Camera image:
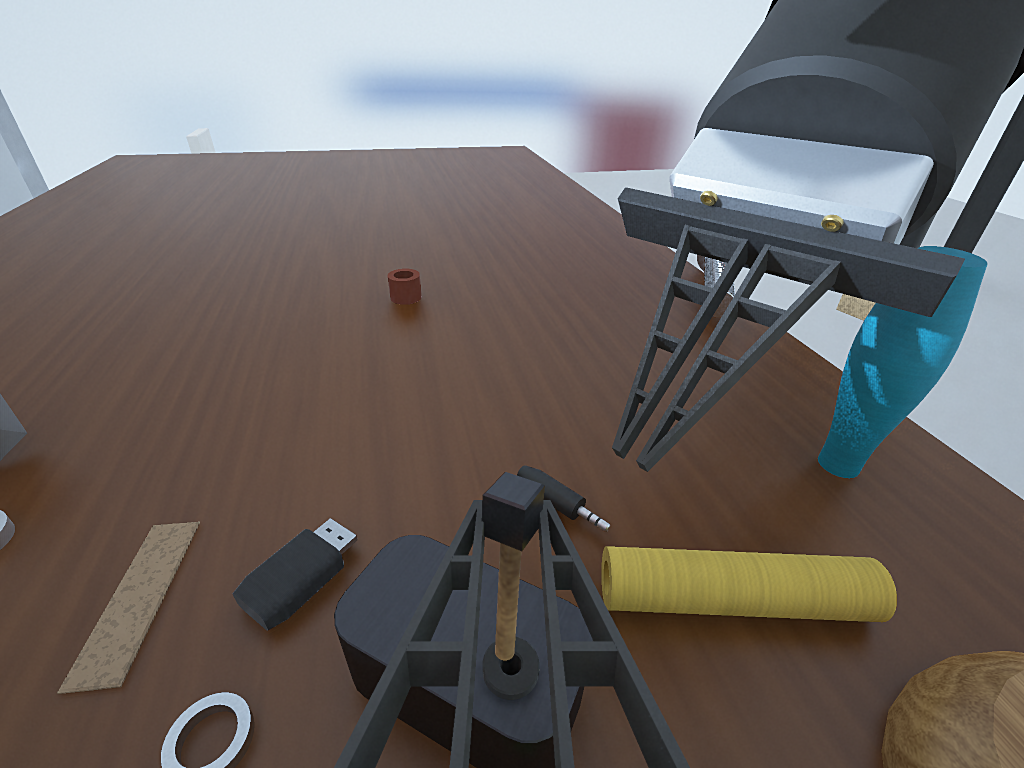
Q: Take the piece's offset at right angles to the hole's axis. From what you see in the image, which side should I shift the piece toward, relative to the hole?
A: The right
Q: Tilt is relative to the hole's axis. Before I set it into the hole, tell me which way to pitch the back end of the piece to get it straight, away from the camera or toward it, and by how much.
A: Toward the camera by 11°
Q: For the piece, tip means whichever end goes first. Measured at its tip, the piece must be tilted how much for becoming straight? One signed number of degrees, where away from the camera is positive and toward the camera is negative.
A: +11°
